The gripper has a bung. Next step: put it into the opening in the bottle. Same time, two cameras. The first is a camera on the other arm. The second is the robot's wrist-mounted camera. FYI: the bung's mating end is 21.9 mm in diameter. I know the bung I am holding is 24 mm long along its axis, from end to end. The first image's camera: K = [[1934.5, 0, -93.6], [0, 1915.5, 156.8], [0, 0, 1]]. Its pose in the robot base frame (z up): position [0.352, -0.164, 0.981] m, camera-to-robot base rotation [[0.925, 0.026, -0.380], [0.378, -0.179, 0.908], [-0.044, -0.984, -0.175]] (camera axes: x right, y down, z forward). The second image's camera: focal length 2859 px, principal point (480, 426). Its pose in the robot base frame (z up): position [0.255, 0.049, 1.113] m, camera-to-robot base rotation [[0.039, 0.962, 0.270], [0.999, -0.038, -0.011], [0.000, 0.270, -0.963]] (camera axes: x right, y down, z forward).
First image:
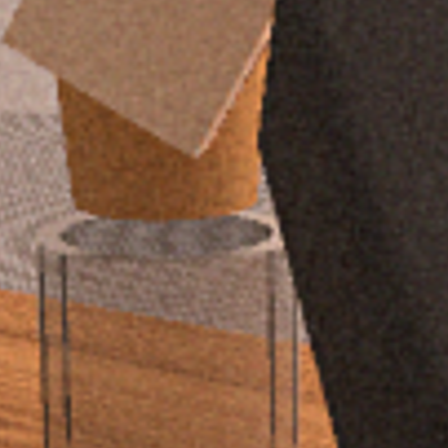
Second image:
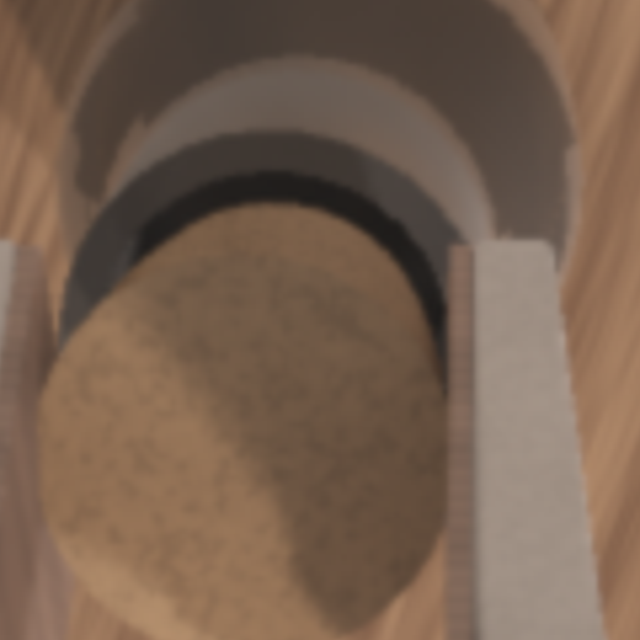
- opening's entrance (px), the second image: (275, 344)

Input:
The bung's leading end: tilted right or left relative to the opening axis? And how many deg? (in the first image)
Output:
0°
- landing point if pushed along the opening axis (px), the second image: (277, 343)
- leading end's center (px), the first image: (164, 201)
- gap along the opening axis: 3 mm
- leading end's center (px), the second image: (274, 356)
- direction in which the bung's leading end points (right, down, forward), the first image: [0.05, 0.98, 0.17]
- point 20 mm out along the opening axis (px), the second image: (251, 429)
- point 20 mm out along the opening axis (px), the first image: (161, 49)
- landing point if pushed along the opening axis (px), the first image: (165, 232)
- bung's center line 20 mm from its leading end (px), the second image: (249, 442)
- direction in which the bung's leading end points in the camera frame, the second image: [0.00, -0.27, 0.96]
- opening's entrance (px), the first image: (165, 232)
